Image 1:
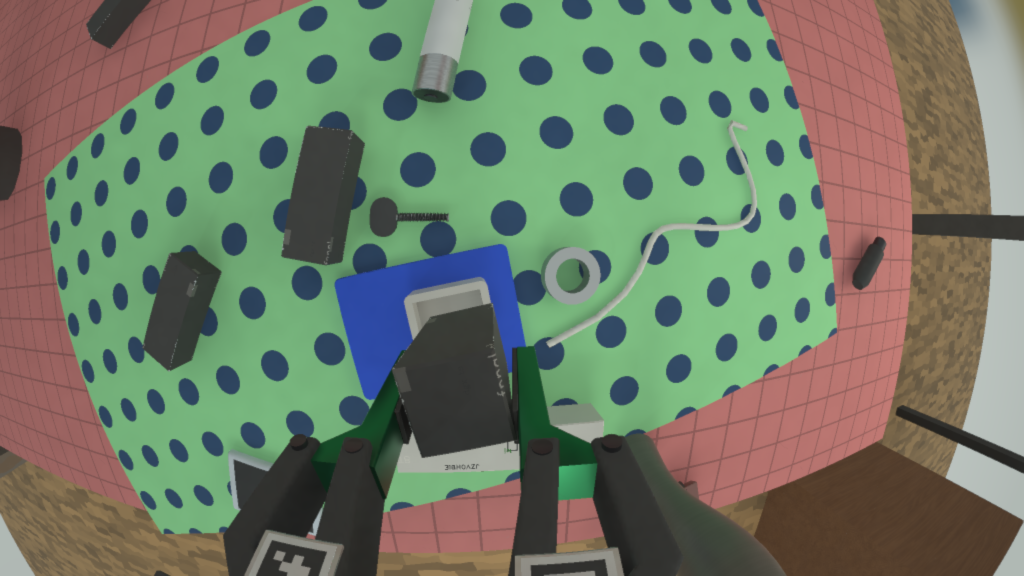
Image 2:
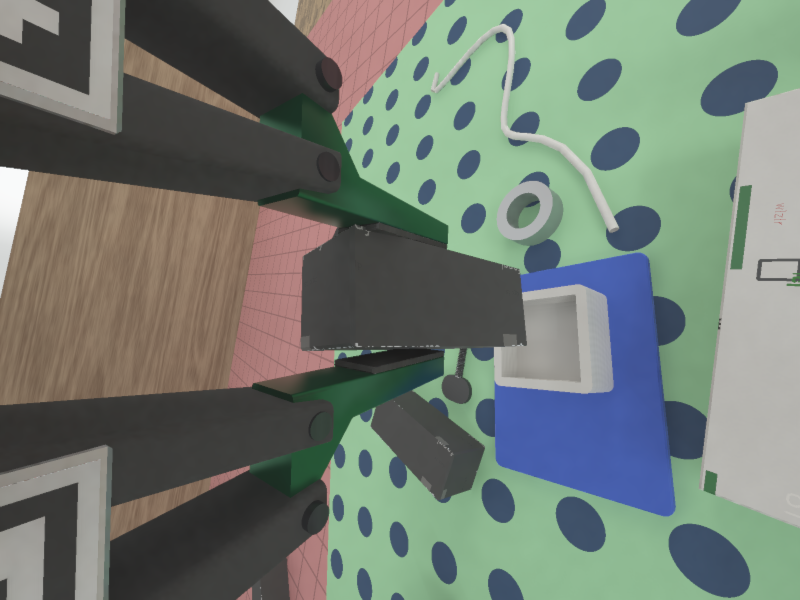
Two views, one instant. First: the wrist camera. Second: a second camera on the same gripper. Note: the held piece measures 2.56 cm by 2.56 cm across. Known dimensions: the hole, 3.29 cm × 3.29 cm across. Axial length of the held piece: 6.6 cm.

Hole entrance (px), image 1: [453, 329]
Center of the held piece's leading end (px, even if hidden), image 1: [469, 339]
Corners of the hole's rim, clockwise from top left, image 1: [412, 303], [479, 289], [493, 354], [427, 368]
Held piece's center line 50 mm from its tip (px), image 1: [459, 384]
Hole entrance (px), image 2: [536, 338]
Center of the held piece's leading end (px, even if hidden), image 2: [491, 311]
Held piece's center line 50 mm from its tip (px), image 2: [380, 299]
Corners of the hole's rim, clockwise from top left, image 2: [500, 303], [575, 294], [581, 382], [501, 377]
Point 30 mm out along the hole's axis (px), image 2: [493, 331]
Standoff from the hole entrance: 29 mm
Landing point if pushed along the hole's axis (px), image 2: [533, 320]
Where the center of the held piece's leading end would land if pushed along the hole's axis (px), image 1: [468, 324]
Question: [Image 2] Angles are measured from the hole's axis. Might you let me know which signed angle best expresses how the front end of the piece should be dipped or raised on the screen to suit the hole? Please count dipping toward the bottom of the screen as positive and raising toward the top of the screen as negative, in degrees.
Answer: +4°
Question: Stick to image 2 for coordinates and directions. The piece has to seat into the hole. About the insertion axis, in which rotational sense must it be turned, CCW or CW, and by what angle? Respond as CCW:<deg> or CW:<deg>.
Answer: CW:2
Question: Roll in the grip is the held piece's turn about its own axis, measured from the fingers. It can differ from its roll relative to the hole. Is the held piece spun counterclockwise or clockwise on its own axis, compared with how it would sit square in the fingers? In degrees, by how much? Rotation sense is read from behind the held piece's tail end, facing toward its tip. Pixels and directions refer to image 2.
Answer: Counterclockwise, 10°
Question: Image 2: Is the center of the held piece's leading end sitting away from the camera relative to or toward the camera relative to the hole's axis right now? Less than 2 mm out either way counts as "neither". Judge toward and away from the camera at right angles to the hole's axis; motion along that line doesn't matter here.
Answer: Away
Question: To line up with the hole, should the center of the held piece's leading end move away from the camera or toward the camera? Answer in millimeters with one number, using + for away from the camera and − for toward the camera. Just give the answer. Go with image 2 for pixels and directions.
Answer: -3
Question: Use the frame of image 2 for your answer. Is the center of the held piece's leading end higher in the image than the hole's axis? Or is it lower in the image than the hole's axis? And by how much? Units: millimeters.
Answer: Higher, 7 mm
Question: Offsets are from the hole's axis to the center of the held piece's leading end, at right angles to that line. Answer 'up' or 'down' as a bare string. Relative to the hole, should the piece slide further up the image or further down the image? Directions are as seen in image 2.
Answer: down
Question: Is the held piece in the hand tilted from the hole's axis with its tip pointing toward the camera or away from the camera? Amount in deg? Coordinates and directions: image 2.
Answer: Away, 1°
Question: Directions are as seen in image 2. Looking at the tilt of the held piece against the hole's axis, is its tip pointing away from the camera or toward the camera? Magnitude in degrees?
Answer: Away, 1°
